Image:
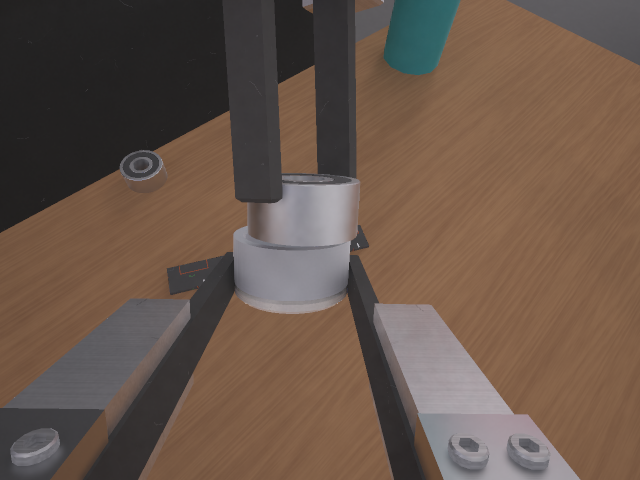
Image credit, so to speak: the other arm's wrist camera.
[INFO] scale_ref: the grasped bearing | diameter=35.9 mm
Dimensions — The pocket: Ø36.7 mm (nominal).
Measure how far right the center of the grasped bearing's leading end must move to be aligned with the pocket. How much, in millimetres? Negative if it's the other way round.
-3.6
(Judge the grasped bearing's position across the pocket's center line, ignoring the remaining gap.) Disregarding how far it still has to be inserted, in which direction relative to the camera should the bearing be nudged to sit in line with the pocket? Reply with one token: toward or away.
away
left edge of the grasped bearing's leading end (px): (248, 230)
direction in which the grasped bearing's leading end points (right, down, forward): [-0.04, 0.97, 0.26]
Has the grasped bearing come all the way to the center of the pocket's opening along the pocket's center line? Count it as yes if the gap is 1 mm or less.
no
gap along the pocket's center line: 6.9 mm
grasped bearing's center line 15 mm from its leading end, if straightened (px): (303, 186)
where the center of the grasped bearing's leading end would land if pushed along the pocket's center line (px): (302, 251)
